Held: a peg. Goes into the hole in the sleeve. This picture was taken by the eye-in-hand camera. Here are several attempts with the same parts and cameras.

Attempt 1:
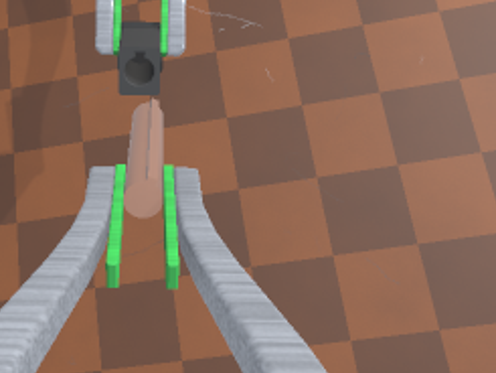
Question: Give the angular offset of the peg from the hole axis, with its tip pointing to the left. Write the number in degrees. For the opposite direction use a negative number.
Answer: -1.0
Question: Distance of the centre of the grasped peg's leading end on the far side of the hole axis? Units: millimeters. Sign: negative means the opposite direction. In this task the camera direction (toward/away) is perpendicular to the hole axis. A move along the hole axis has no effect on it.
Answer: 6.3
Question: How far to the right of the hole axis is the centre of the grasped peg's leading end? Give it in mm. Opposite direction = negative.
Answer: 3.2
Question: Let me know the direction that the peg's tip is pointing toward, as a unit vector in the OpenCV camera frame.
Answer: [0.03, -0.38, 0.92]

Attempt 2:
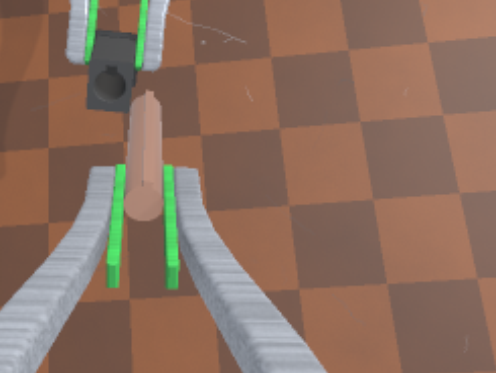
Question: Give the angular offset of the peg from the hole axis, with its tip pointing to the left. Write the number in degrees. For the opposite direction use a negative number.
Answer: 0.0
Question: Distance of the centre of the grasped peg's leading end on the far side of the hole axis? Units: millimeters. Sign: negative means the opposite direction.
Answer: 3.4
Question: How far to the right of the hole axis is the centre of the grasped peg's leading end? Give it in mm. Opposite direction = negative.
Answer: 11.8
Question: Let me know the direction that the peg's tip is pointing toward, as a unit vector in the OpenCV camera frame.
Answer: [0.02, -0.44, 0.90]

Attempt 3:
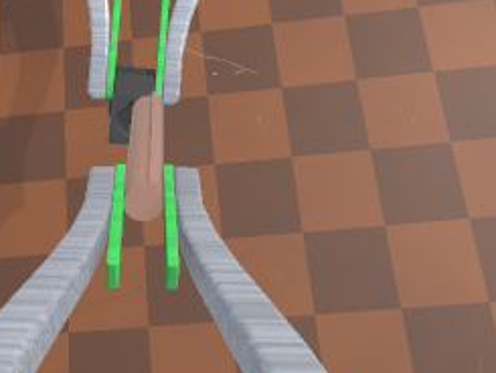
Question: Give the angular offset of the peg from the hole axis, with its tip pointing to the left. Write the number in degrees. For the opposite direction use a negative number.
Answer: -1.0
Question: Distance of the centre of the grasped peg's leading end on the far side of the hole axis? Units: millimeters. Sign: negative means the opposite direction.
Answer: -8.4
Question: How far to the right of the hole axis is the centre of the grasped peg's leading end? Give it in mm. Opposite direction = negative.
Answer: 5.0
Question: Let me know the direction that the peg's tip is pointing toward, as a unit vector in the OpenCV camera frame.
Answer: [0.03, -0.43, 0.90]

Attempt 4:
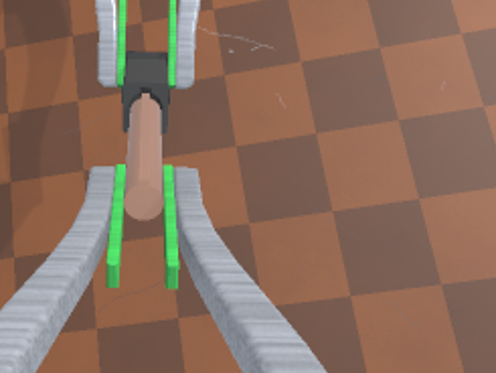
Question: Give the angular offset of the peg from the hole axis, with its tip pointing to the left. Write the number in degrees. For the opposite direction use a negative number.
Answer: 0.0
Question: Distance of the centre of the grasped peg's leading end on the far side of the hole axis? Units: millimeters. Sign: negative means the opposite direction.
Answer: 0.0
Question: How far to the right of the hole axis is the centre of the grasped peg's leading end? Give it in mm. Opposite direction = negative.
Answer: 0.0
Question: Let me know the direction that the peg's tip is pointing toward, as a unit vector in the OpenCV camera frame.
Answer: [0.01, -0.42, 0.91]

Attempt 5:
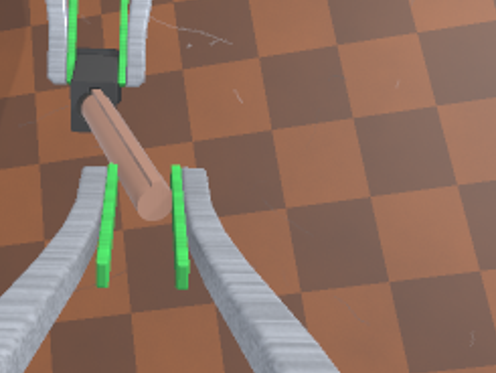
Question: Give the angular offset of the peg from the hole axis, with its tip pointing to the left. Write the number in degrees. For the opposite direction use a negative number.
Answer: 17.2
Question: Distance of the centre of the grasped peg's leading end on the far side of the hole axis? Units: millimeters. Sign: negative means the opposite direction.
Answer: -1.4
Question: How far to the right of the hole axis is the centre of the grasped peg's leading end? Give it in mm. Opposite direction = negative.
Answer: 1.0
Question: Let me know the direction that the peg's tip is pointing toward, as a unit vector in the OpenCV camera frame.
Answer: [-0.31, -0.45, 0.84]

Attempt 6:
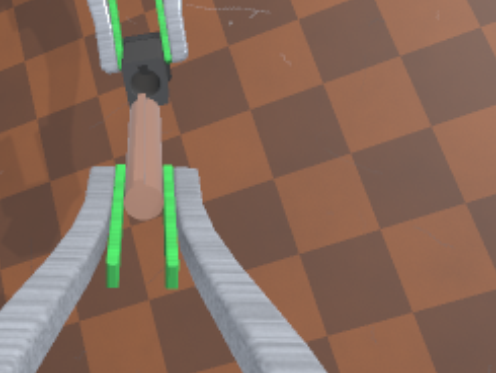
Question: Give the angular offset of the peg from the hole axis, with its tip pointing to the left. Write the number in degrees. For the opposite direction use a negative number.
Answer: 0.1
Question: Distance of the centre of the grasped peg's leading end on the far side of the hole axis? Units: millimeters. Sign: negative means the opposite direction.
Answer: 0.1
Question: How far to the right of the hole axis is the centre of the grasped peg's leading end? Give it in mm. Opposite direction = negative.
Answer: 0.0
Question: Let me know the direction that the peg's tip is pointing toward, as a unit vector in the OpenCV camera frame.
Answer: [0.01, -0.42, 0.91]

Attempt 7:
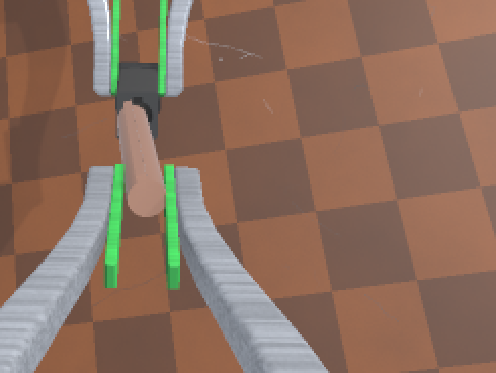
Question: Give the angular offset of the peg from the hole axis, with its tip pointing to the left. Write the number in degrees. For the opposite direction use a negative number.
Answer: 4.9
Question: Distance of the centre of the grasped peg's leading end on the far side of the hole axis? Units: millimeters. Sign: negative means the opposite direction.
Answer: -6.0
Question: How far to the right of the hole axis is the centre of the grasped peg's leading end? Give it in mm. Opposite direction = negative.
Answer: -1.5
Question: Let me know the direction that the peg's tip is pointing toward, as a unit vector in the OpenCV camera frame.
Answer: [-0.08, -0.36, 0.93]

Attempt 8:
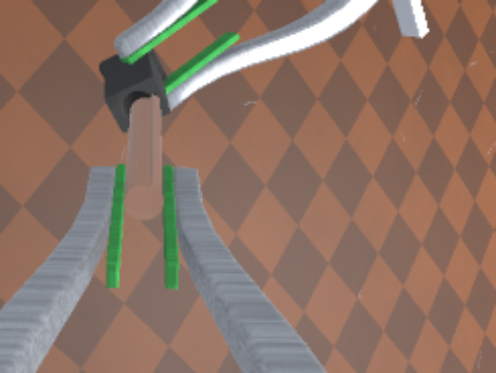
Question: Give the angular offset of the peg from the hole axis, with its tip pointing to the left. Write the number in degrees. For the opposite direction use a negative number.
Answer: -3.9
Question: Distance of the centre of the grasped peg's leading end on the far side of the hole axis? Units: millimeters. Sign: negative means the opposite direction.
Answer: -0.6
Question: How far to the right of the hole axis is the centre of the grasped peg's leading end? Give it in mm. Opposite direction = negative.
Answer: 2.0
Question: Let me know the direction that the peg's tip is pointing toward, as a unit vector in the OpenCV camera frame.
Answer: [0.01, -0.42, 0.91]
